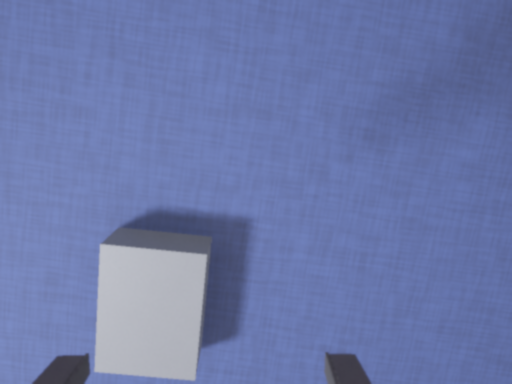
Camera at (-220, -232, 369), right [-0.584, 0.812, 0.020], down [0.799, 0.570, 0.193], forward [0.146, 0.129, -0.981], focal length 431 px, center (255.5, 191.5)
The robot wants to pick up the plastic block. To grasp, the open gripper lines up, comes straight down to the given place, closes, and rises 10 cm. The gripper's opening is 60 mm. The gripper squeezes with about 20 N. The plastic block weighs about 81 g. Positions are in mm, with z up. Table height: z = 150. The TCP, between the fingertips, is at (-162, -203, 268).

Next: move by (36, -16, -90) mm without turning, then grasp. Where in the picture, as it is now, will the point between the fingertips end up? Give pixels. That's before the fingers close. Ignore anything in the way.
(152, 290)

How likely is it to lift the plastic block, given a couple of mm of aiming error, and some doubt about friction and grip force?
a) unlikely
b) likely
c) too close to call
c

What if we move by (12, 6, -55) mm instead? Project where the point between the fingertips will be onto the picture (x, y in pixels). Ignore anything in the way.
(215, 309)

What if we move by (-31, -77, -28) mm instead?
(55, 86)

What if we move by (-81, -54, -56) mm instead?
(225, 8)

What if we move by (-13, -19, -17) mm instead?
(181, 260)

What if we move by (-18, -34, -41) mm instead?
(166, 198)
